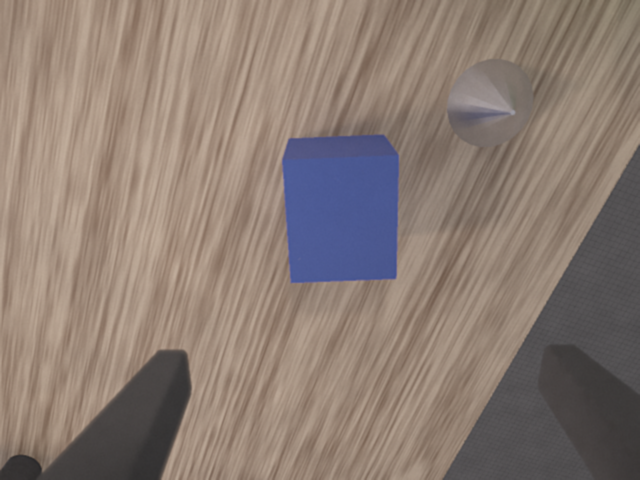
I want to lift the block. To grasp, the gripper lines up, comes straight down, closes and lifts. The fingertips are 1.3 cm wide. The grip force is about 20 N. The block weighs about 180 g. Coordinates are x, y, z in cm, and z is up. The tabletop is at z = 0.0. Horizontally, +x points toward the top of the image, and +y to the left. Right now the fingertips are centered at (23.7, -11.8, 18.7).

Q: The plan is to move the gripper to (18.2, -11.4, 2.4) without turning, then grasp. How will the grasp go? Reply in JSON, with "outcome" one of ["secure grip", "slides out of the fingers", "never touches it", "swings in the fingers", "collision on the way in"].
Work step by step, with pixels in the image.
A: Open fingertips: (259, 275) and (398, 273)
Their height above the table: 2.4 cm
Way in: clear.
Between the pads: nothing. They close 0.4 cm to the side of it.
Answer: {"outcome": "never touches it"}
